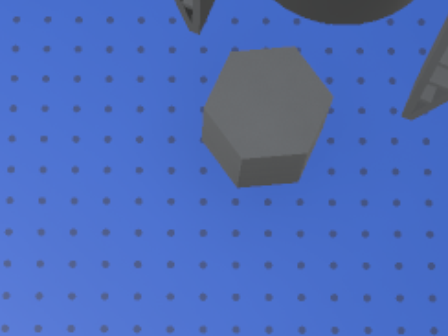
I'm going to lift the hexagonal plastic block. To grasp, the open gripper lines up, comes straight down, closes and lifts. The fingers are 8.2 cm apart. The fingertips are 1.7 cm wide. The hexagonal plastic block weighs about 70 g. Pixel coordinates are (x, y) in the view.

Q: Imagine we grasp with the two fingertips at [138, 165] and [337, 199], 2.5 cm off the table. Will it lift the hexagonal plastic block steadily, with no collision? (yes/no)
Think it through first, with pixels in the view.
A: Way in: clear.
The fingers overlap it by 1.9 cm from their tips.
They meet a corner or a slope.
That's too steep for friction to hold.
Answer: no
